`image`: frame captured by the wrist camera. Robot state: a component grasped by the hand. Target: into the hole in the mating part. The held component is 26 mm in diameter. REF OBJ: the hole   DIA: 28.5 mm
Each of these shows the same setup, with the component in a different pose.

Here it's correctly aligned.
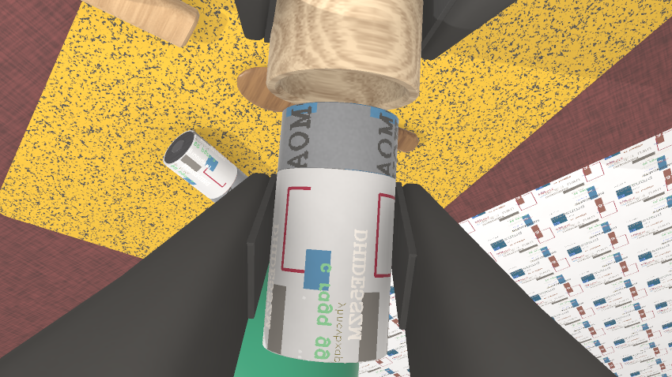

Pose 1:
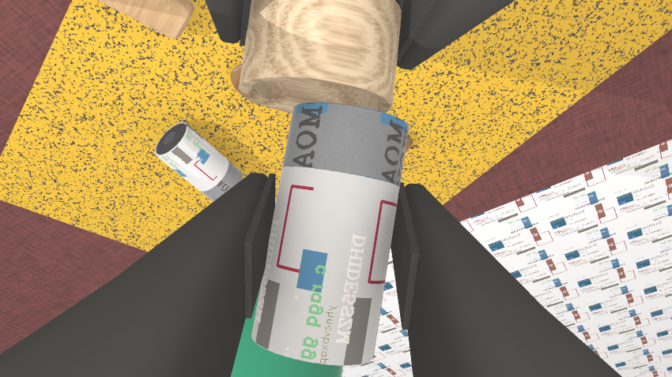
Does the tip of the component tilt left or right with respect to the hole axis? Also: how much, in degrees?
3° right
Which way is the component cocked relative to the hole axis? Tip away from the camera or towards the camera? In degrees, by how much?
1° towards
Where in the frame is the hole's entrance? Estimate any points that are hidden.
(315, 100)
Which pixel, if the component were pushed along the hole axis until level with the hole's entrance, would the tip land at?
(352, 104)

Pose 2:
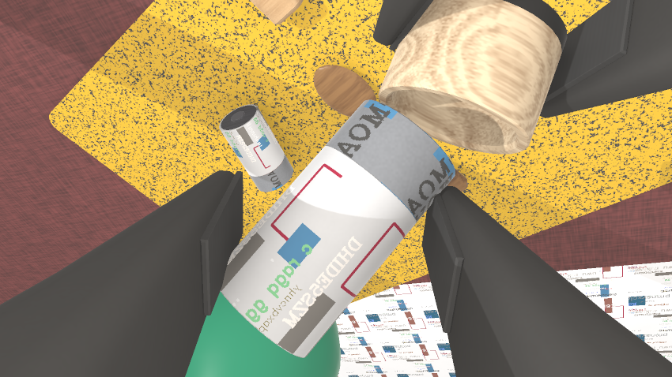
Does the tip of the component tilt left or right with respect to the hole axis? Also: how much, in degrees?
18° right
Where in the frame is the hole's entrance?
(450, 122)
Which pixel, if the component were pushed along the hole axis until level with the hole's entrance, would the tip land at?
(419, 112)

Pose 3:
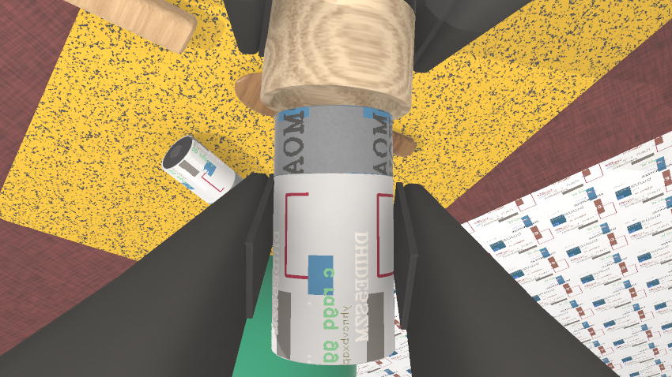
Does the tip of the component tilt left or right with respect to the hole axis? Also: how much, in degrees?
4° left
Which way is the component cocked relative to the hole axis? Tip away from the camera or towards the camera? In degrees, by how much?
3° towards
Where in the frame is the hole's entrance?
(335, 107)
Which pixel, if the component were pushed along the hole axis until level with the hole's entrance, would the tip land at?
(334, 103)

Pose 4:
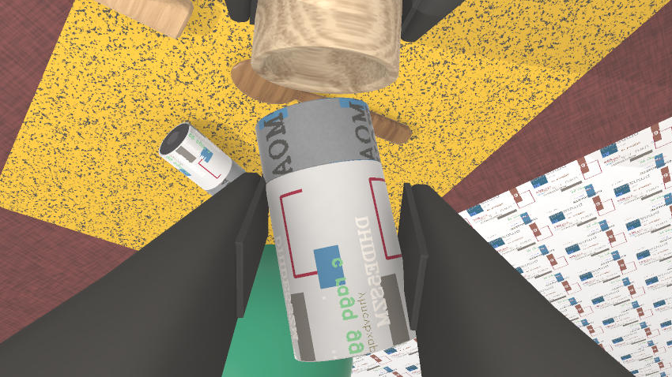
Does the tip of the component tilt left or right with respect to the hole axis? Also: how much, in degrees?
15° left
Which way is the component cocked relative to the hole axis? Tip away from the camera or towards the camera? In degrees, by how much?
4° away
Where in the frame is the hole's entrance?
(324, 73)
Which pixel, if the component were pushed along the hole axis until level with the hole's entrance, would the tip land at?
(315, 70)

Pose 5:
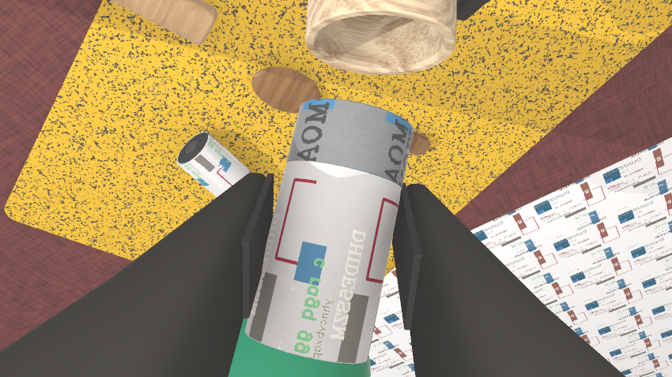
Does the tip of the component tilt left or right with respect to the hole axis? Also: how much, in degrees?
9° right
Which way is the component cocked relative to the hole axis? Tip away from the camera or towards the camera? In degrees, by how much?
1° towards
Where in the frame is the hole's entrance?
(379, 47)
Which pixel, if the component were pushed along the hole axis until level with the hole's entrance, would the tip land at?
(360, 48)

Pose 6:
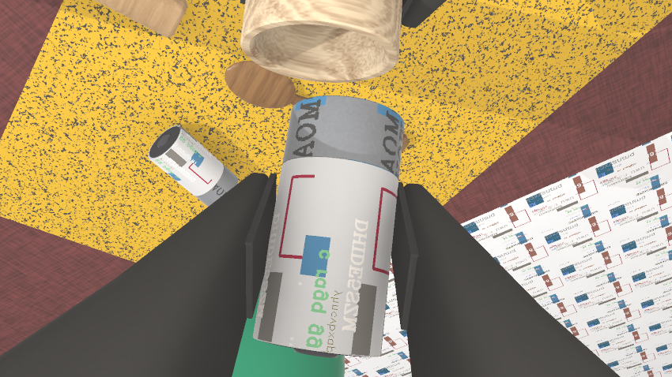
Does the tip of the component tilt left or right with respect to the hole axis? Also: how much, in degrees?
3° right
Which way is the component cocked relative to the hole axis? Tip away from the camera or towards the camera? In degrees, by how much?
6° away
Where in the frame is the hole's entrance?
(319, 56)
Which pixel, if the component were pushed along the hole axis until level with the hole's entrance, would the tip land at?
(351, 72)

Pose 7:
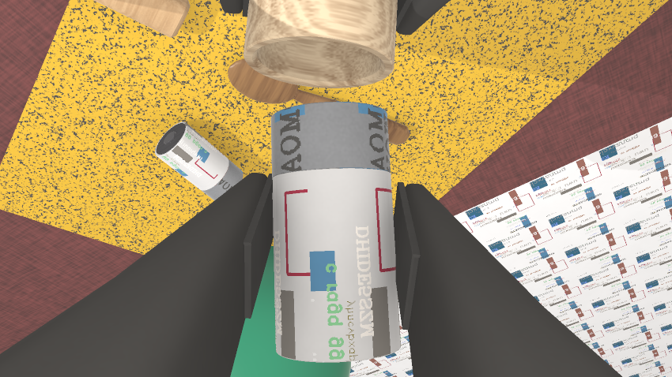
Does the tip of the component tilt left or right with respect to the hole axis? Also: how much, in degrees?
6° left
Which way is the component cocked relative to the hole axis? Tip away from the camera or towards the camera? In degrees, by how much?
0°
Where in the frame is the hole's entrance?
(318, 65)
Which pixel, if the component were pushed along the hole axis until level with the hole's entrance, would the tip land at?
(332, 65)
